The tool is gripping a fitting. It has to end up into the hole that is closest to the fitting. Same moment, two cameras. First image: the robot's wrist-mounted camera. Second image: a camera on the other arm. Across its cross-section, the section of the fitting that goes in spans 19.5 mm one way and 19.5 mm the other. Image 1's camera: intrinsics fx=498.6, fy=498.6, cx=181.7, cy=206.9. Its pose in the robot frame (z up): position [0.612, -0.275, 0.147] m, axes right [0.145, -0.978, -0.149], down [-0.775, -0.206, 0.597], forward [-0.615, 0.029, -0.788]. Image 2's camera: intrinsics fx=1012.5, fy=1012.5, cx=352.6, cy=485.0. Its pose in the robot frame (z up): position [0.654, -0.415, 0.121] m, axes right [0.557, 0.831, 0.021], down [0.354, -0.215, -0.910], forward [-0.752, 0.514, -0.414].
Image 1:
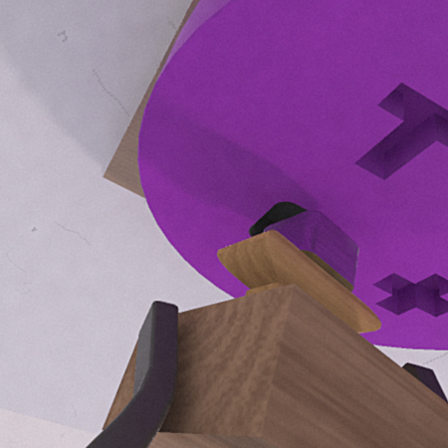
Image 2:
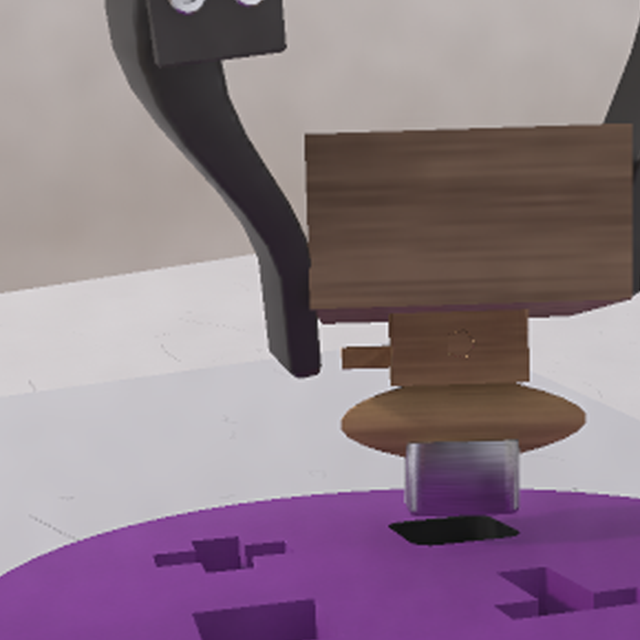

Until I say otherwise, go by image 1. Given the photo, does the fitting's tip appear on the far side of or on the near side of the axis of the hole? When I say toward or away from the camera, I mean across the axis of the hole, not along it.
Near side
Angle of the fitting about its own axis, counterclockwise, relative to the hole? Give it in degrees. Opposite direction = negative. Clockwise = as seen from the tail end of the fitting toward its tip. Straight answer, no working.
-15
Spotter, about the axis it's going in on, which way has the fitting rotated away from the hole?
Clockwise
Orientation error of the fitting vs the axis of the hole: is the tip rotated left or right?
Right
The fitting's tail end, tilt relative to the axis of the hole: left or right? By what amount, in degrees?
4 degrees left
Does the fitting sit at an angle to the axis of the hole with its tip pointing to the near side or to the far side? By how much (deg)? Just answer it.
2 degrees to the near side
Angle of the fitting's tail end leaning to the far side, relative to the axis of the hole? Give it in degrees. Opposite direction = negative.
2
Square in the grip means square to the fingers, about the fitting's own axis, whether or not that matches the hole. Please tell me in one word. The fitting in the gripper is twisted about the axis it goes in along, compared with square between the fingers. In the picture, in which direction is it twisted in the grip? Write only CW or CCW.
CW
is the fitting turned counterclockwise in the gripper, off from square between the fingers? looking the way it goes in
no
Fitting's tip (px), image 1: [310, 237]
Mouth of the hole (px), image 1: [293, 232]
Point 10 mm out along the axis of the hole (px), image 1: [289, 261]
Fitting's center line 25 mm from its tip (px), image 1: [293, 321]
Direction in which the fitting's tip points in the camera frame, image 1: [0.31, -0.76, 0.57]
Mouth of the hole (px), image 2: [452, 529]
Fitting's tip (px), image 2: [460, 508]
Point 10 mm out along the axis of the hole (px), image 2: [450, 477]
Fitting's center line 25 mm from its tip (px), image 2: [457, 369]
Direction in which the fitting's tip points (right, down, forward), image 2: [0.03, 0.99, 0.11]
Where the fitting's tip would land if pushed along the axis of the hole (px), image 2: [461, 538]
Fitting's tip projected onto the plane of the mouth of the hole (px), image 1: [312, 221]
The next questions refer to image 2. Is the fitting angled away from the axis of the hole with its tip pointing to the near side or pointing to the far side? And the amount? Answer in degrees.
4 degrees to the near side
